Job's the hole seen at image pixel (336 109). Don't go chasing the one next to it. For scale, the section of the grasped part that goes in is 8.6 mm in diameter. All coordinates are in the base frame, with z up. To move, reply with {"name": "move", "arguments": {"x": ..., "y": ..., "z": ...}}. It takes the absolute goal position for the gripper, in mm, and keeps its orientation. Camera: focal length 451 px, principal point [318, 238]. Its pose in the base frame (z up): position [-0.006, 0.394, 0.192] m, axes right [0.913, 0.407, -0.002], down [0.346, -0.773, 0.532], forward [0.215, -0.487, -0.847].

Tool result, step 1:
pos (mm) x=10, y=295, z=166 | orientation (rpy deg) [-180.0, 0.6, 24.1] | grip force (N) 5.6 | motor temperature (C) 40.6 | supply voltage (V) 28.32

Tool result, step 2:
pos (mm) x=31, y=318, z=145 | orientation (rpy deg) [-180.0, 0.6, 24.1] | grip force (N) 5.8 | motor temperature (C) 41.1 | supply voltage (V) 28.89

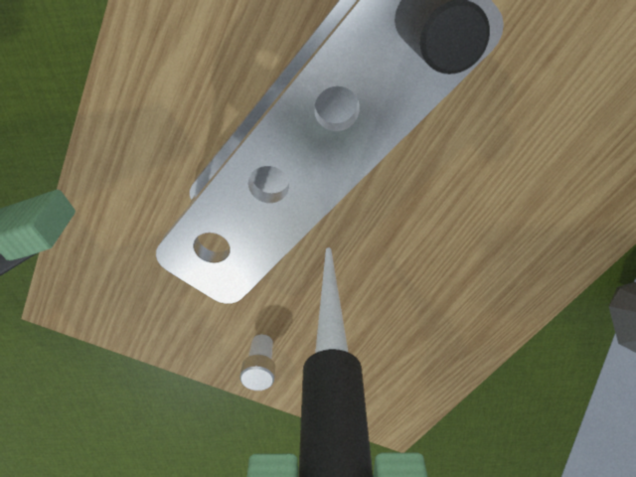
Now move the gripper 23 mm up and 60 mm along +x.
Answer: {"name": "move", "arguments": {"x": 91, "y": 318, "z": 168}}
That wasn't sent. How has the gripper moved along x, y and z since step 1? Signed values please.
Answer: x=21, y=23, z=-21
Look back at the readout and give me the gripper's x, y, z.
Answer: x=31, y=318, z=145
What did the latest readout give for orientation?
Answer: [-180.0, 0.6, 24.1]
